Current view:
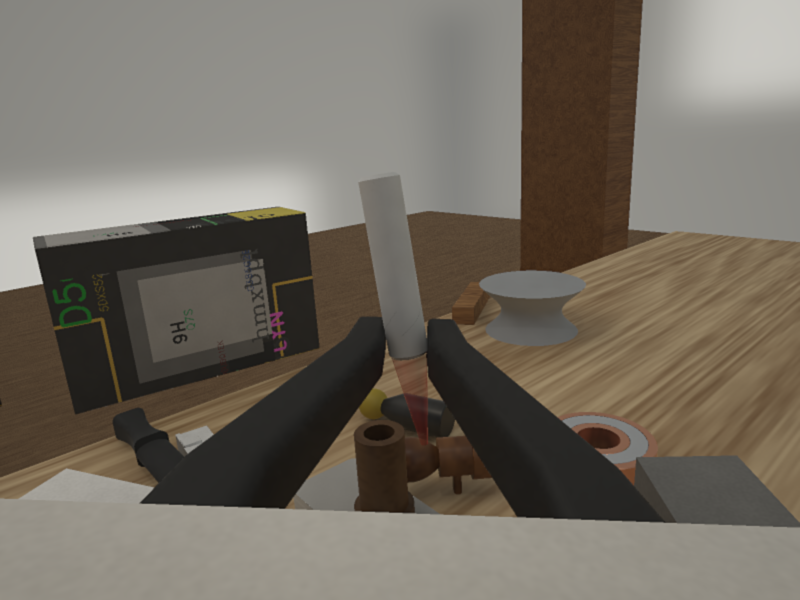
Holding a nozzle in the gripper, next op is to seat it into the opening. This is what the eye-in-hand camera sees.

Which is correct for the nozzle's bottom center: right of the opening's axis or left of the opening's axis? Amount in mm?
Right, 14 mm

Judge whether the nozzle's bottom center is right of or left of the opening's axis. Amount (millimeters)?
Right, 14 mm

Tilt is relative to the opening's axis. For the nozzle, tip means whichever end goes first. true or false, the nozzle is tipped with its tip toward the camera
true

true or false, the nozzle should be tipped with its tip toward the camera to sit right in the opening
false

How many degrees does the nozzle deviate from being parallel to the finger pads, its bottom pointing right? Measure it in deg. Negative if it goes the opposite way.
11

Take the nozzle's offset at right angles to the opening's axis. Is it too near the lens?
Yes

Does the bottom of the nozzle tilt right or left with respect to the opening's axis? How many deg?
Right, 6 deg

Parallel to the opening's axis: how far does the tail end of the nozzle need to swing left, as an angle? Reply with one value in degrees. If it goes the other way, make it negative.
-6

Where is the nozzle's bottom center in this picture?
[424, 443]

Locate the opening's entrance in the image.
[379, 432]

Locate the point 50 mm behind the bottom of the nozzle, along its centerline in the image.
[394, 270]

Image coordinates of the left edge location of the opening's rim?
[363, 433]

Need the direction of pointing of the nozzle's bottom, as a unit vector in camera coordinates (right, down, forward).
[0.17, 0.97, 0.18]

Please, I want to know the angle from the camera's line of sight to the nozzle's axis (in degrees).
65 deg

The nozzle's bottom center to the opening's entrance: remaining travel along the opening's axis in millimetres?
10 mm

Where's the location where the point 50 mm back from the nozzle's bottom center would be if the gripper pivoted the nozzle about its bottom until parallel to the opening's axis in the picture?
[416, 271]

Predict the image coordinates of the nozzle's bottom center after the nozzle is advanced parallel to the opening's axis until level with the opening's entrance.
[425, 475]
